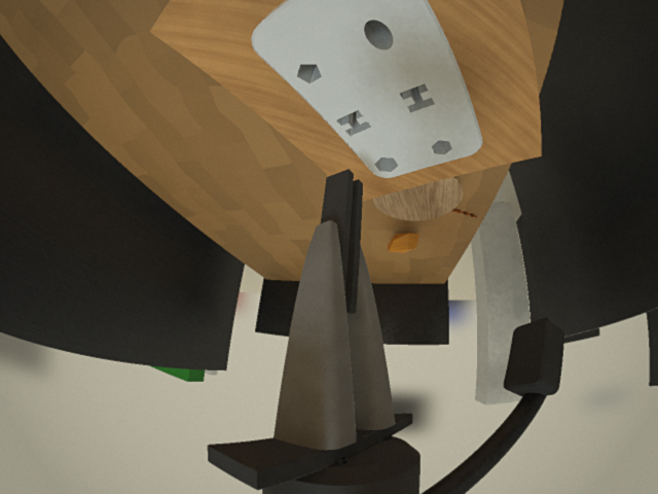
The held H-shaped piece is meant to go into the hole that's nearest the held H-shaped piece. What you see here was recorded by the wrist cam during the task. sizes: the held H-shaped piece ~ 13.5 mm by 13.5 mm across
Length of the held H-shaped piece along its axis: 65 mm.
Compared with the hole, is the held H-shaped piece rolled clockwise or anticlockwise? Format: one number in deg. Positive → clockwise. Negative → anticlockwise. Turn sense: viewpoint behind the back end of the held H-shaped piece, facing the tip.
0
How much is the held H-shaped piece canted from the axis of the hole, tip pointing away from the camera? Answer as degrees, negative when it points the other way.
0
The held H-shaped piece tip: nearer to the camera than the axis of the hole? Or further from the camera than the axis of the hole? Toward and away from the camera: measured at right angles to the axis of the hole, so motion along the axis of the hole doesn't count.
Further
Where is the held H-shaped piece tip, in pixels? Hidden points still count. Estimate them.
(344, 180)
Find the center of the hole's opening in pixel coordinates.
(354, 124)
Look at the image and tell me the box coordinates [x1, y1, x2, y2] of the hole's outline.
[336, 111, 371, 135]
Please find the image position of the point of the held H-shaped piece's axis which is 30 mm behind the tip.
(340, 232)
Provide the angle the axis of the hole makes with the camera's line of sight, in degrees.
40°
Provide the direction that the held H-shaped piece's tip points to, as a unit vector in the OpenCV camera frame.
[0.10, -0.91, 0.39]
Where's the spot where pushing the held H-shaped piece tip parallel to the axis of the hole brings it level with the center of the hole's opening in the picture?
(348, 137)
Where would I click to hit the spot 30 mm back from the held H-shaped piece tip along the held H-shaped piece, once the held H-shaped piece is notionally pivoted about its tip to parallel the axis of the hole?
(340, 232)
